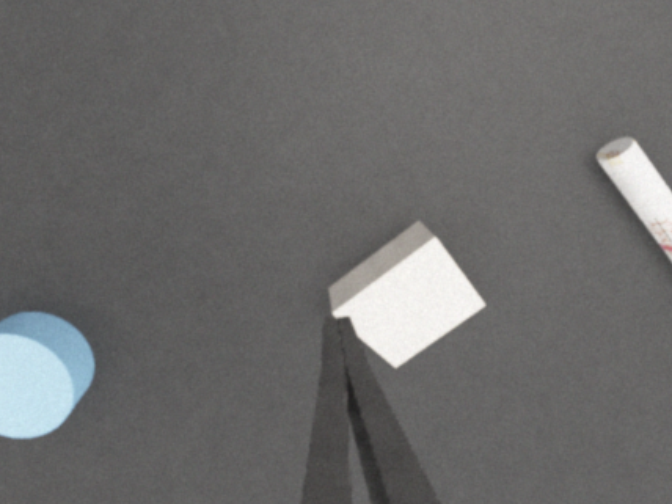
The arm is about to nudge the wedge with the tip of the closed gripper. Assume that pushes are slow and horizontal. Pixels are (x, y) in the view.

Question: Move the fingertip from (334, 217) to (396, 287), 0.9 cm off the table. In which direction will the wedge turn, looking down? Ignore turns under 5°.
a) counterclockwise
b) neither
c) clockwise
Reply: b
